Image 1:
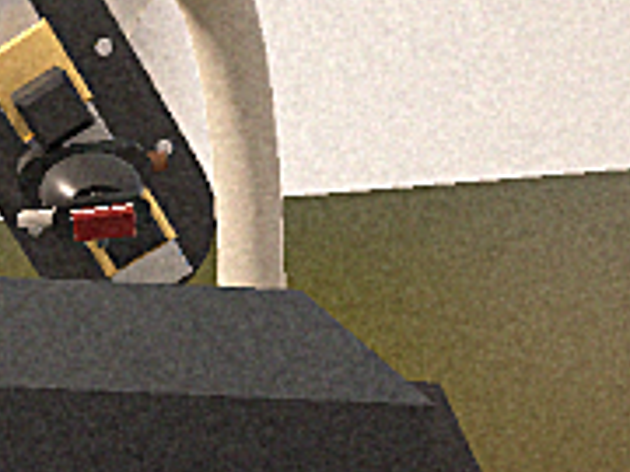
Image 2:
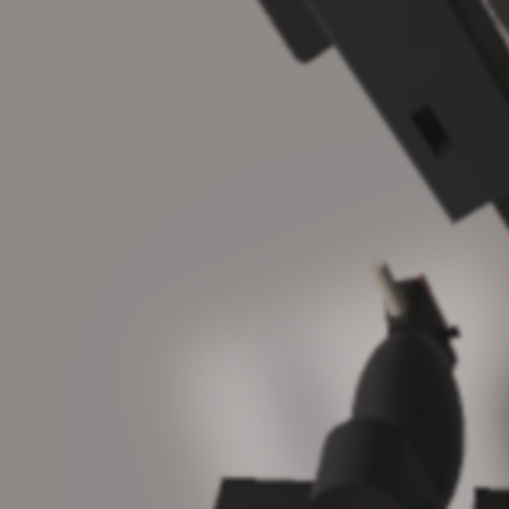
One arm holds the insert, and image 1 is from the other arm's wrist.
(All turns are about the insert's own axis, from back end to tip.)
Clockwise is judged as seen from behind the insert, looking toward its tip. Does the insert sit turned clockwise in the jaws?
no
